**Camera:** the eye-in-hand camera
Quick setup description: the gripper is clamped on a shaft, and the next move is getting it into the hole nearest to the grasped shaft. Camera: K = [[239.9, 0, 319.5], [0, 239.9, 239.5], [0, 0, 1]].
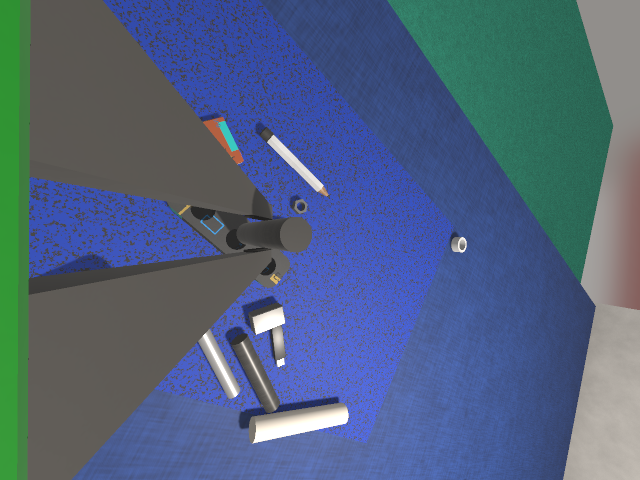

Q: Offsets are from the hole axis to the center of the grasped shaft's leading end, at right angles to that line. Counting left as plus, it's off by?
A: -4.9 mm

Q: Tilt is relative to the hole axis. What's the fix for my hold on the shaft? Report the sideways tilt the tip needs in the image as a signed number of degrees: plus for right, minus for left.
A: 2°

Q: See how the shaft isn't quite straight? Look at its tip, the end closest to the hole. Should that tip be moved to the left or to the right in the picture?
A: Right

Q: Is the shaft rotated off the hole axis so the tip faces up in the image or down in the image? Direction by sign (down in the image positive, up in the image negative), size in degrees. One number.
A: 0

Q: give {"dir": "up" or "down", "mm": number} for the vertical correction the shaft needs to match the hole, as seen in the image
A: {"dir": "down", "mm": 3.8}
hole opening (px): (237, 239)
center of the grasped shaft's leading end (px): (247, 233)
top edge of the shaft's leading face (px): (247, 223)
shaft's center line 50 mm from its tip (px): (274, 234)
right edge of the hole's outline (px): (247, 239)

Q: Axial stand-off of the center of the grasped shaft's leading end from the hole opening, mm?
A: Unclear when looking along the axis: roughly 0 to 18 mm. A look from the side would settle it.
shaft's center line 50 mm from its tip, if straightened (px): (271, 234)
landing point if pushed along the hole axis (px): (244, 233)
